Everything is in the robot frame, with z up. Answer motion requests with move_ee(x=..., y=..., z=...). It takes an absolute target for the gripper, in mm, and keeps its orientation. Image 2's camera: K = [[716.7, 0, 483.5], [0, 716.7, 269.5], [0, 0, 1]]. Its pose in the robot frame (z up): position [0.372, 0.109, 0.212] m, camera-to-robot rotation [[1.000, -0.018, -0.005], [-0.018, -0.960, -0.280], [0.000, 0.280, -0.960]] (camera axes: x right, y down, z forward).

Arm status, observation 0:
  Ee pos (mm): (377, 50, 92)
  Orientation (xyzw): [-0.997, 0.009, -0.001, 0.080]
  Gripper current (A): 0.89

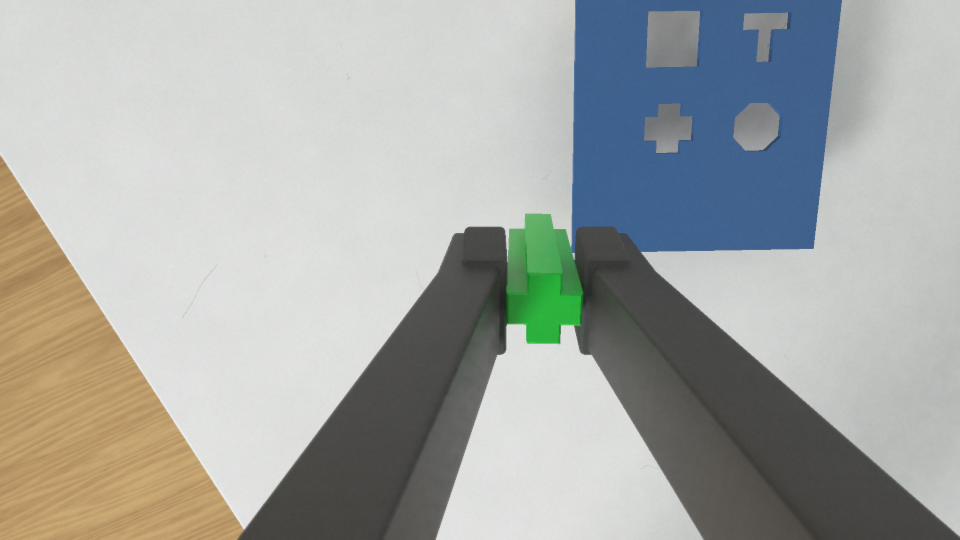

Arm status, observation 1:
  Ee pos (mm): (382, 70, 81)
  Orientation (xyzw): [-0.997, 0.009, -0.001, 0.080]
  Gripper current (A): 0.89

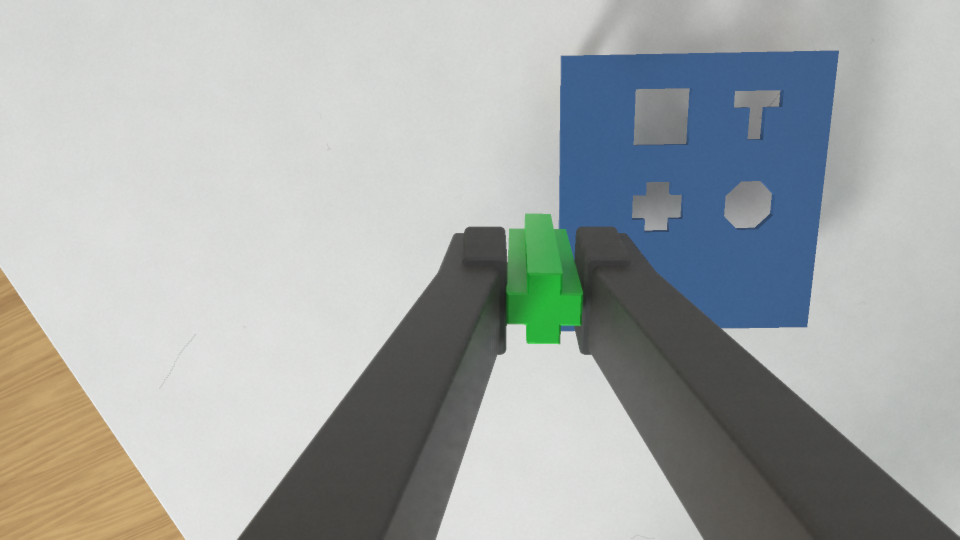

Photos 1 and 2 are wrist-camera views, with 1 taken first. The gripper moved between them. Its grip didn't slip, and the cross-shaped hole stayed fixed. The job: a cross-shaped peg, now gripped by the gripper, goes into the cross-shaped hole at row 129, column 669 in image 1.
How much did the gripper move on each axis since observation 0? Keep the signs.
(5, 20, -11)

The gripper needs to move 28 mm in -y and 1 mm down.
move_ee(x=382, y=42, z=80)
